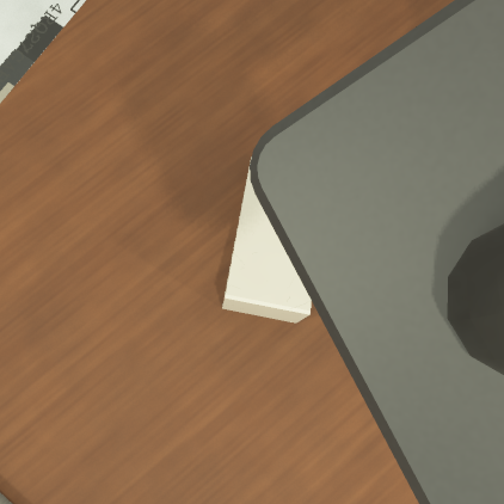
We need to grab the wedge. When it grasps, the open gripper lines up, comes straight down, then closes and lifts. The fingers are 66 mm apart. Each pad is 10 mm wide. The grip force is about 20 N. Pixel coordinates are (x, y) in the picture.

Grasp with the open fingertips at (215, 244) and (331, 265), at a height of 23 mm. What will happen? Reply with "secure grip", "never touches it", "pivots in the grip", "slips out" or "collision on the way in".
secure grip
